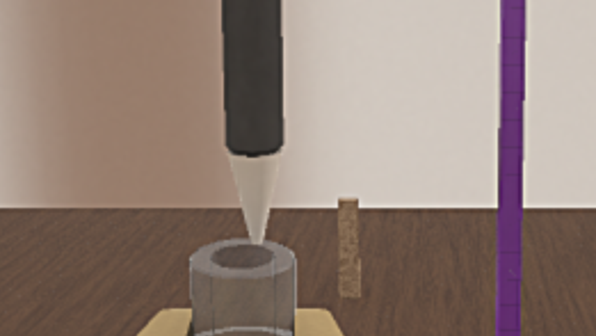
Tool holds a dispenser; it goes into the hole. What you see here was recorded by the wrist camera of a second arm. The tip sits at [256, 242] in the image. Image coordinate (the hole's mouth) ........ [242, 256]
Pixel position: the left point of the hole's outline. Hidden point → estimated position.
[210, 257]
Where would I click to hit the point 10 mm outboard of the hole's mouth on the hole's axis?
[241, 197]
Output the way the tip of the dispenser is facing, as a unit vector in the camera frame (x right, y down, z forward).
[0.01, 0.96, 0.29]
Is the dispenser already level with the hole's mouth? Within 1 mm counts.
Yes
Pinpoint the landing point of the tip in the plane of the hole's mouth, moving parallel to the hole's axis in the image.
[256, 244]
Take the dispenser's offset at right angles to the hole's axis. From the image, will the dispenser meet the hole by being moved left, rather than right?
Yes
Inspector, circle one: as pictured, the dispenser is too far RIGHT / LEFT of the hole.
Right
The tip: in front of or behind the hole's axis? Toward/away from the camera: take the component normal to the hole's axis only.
Behind
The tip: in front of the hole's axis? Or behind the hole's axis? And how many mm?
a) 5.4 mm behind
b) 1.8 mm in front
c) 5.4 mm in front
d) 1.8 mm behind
a
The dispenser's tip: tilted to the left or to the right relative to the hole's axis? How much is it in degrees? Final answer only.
0°
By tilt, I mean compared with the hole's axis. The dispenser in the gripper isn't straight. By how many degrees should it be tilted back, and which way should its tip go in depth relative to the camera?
4°, tip away from the camera
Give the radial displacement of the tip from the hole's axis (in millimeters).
5.9 mm
